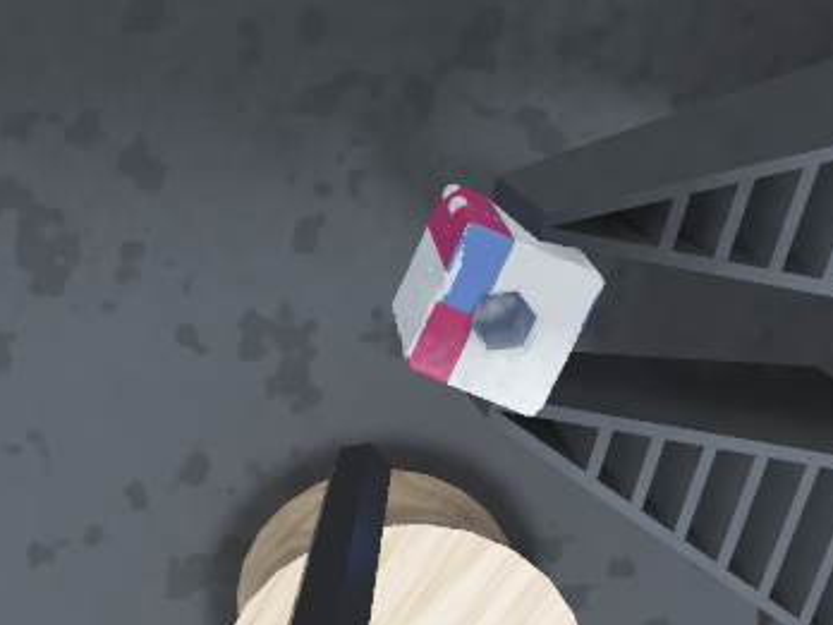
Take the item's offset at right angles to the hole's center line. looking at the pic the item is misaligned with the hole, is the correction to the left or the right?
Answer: to the right

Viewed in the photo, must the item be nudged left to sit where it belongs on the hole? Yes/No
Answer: No

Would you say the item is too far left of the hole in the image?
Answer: Yes

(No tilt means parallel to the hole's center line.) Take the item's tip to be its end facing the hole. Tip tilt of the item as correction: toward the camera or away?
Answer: As correction, the tip should be tilted 7° toward the camera.

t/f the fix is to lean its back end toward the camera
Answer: false

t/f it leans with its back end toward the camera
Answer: true

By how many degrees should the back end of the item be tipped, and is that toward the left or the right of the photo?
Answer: 4°, toward the right.

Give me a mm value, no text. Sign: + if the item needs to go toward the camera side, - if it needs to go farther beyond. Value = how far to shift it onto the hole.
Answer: 9

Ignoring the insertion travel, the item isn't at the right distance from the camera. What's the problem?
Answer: It's too far from the camera.

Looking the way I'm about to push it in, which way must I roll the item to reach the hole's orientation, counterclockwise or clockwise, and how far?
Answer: Clockwise, 4°.

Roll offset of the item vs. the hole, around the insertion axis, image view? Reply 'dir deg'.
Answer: ccw 4

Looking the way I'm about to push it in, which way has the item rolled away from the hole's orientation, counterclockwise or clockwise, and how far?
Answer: Counterclockwise, 4°.
